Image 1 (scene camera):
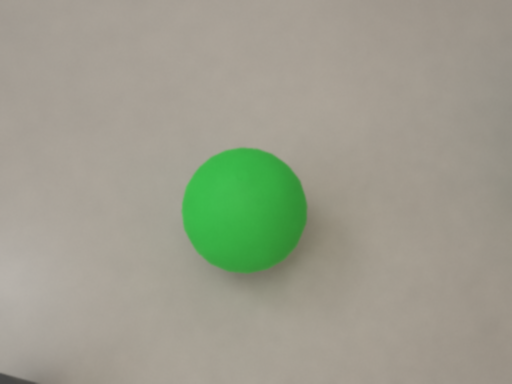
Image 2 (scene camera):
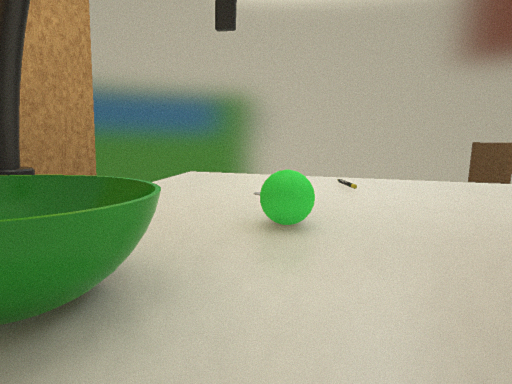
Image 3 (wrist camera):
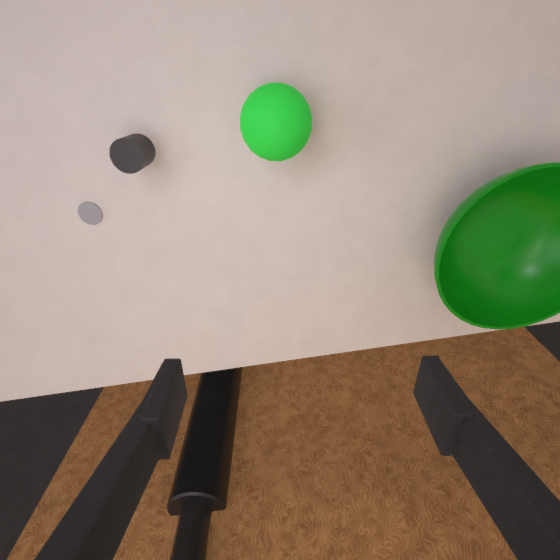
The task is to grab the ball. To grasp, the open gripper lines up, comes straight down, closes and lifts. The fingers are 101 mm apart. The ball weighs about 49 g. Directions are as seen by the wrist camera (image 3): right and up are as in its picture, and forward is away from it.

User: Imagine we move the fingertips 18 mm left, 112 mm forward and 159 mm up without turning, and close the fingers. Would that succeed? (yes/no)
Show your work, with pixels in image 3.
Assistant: Open fingertips: (201, 125) and (334, 124)
Their height above the table: 24 mm
Way in: clear.
The fingers overlap it by 30 mm from their tips.
Width at the pads: 53 mm
Once gripped, the pads press on it head-on.
Weight: about 49 g
Center of mass: (276, 123), 1 mm horizontally from the middle of where it's gripped
The pads can hold that.
Answer: yes

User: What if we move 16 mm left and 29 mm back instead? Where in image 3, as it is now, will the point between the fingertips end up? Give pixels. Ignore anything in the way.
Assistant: (259, 400)

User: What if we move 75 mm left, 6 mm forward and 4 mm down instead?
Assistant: (134, 381)
